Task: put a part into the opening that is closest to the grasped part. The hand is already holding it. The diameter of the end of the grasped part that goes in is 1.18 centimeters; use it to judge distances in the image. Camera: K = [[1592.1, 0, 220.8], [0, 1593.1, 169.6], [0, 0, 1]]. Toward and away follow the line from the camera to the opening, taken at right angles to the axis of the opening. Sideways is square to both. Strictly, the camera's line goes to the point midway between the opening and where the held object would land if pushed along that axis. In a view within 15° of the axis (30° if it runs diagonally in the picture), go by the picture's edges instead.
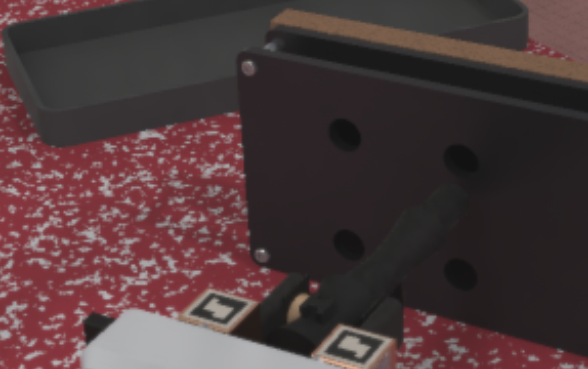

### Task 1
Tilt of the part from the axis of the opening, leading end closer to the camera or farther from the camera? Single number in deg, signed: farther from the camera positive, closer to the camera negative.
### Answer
-6
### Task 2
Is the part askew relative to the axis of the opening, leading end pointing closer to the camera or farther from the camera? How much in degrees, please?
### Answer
Closer, 6 deg
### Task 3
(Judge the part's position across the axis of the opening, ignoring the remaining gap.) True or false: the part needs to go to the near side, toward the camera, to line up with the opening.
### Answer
True
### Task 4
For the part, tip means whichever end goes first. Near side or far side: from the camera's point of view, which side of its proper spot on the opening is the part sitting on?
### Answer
Far side
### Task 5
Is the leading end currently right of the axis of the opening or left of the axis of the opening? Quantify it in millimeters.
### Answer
Right, 6 mm
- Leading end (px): (453, 198)
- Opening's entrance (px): (460, 161)
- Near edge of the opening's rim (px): (471, 150)
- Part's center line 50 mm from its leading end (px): (370, 284)
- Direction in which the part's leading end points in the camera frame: [0.59, -0.50, 0.64]
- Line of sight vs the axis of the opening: 38 deg
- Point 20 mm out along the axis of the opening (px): (433, 190)
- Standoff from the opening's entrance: 7 mm
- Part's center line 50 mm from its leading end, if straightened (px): (381, 277)
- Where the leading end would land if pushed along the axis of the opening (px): (463, 188)
